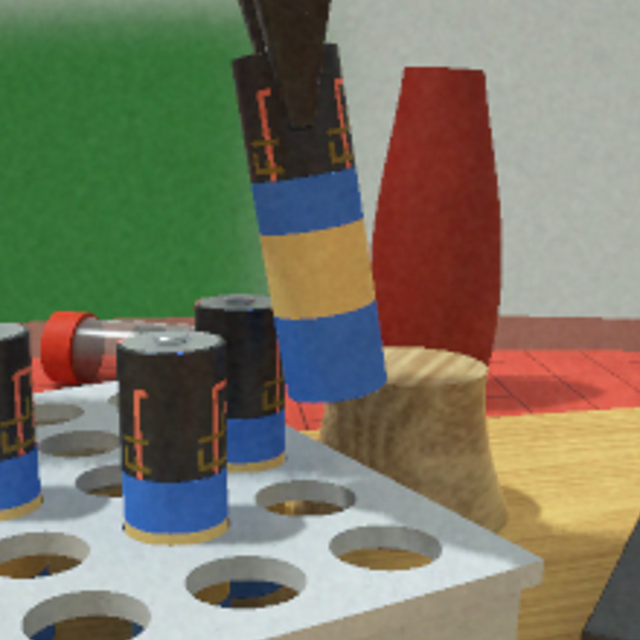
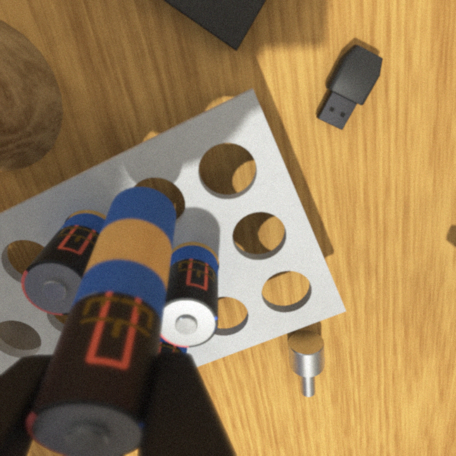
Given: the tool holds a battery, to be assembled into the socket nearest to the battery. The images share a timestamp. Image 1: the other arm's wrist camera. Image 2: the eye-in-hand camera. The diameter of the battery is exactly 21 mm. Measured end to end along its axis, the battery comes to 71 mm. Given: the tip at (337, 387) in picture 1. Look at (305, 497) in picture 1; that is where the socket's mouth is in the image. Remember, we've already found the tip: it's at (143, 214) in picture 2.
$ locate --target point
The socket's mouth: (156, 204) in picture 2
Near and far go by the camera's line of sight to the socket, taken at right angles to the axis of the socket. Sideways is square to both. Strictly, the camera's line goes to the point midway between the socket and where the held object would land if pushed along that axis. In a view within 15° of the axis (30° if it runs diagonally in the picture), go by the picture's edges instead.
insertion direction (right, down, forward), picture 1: [-0.03, 0.93, 0.36]
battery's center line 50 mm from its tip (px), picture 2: (111, 341)
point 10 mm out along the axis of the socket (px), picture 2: (153, 215)
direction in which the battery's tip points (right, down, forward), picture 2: [-0.03, -0.59, 0.81]
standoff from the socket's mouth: 24.2 mm
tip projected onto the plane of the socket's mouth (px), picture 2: (154, 188)
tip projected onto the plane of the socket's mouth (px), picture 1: (335, 496)
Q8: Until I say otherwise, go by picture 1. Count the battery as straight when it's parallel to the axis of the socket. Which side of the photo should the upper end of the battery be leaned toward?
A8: The right.
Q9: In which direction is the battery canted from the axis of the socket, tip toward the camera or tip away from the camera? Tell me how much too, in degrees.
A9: away, 2°
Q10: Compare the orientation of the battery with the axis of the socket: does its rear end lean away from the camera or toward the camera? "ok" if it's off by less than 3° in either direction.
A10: ok
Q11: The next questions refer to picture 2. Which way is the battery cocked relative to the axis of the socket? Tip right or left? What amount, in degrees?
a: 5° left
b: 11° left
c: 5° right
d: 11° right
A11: a
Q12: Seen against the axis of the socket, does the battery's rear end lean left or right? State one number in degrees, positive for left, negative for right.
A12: -5
